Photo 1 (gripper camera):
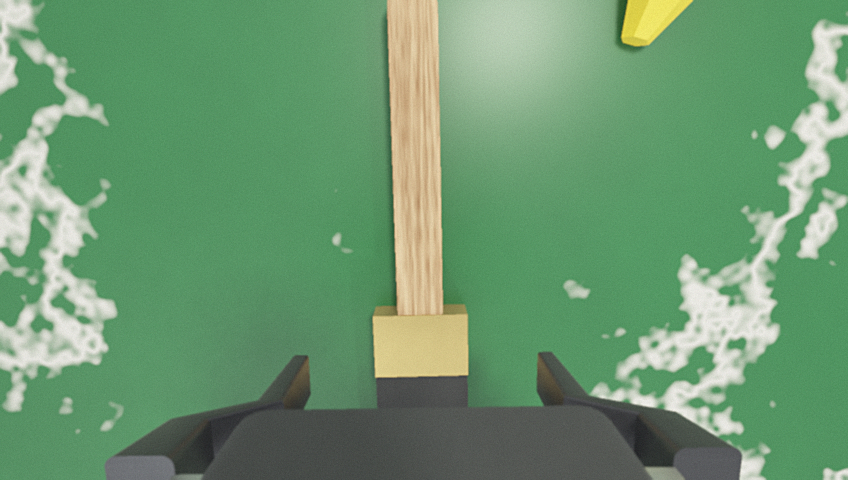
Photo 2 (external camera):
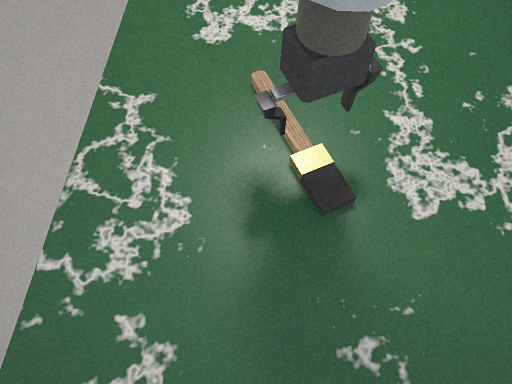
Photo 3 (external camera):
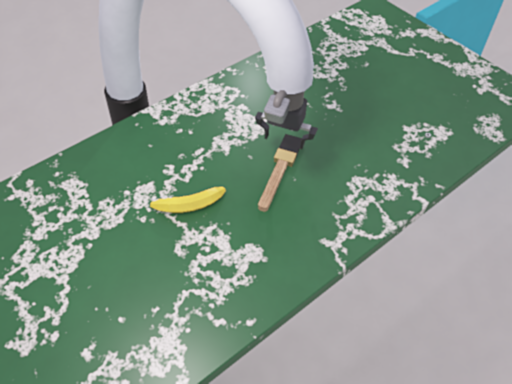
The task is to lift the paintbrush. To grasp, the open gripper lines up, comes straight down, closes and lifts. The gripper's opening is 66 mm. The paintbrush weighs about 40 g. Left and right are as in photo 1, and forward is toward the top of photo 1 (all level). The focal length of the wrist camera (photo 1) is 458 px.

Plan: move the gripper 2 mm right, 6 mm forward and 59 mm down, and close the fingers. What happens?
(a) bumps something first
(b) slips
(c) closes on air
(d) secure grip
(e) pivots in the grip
d
